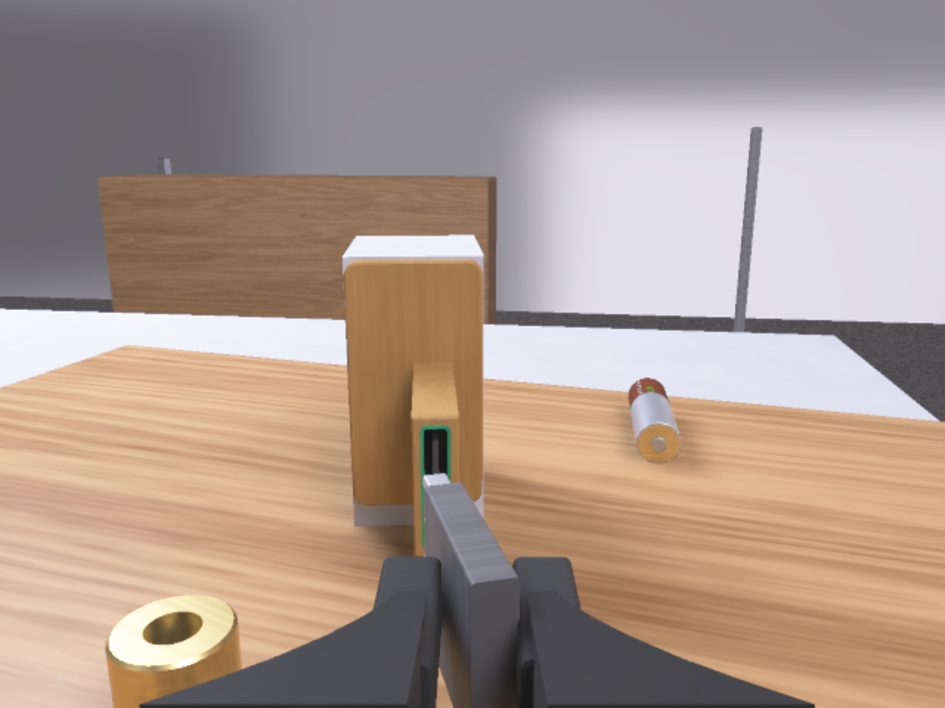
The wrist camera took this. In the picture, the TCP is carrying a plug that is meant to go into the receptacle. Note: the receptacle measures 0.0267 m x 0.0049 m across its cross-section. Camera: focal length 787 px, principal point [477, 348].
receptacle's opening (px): [436, 488]
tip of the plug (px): [435, 539]
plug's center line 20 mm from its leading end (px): [461, 597]
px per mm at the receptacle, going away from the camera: 4.4
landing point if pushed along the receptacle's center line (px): [434, 492]
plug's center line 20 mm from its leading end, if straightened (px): [437, 600]

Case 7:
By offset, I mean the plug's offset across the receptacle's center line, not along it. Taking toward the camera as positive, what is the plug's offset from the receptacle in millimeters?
-0.9 mm

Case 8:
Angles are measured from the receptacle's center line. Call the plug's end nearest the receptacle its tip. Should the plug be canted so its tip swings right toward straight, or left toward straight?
Right

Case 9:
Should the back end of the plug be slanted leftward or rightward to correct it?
It should be slanted leftward.
